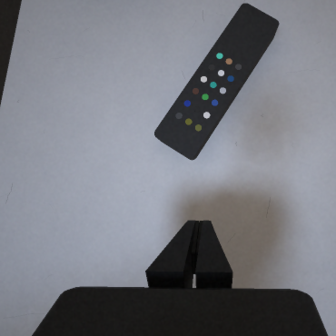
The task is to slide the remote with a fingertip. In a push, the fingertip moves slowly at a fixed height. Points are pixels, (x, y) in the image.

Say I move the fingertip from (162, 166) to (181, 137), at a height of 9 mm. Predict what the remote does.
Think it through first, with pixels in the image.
In the image, it goes mostly up.
The center of mass is at (219, 80).
The push's line passes through the center of mass.
Pushing up, through the center of mass, slides it with almost no turn.
Answer: It slides along with almost no turn.
